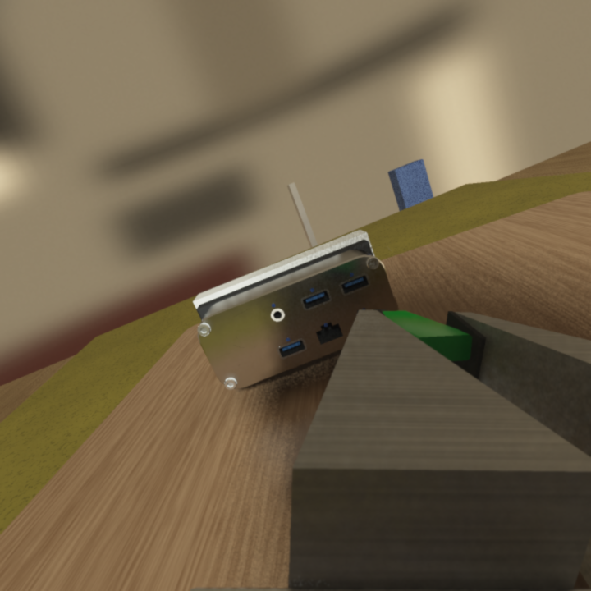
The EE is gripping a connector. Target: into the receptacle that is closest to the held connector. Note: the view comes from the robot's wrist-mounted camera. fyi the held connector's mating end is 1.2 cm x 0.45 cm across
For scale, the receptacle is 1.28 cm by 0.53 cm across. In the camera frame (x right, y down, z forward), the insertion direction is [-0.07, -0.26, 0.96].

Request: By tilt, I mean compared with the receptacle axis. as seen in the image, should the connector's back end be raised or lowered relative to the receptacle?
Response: it should be lowered.

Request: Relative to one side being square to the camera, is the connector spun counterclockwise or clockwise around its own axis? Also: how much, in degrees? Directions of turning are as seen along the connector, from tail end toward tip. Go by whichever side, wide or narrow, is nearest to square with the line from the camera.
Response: 25 degrees counterclockwise

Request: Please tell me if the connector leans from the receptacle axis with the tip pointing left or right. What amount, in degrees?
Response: 9 degrees left

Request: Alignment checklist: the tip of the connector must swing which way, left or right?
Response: right

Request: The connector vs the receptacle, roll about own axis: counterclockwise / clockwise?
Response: Clockwise

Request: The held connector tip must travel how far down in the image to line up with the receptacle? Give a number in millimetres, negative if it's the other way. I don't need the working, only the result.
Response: -4

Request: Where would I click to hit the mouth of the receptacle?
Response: [355, 284]

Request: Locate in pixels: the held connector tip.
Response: [370, 315]

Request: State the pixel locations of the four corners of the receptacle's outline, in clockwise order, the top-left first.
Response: [341, 284], [365, 274], [368, 284], [344, 294]

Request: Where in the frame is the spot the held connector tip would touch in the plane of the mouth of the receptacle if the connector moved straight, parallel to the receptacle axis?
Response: [350, 291]

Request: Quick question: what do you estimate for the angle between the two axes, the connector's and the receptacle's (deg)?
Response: 11
